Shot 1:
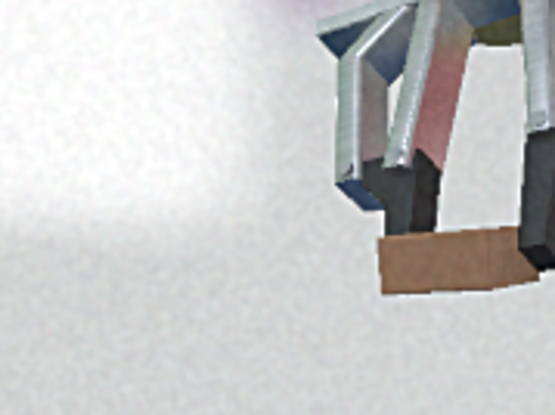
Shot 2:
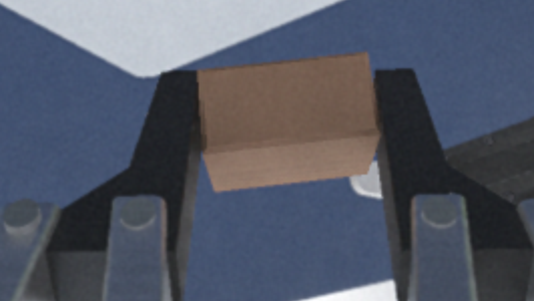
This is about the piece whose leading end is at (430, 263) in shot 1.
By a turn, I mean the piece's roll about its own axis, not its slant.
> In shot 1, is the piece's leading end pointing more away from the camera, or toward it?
Toward

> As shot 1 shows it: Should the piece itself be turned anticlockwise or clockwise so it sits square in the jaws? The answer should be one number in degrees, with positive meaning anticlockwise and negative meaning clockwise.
6

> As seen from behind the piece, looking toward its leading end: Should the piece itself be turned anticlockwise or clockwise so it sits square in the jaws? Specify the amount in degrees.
Clockwise, 6°
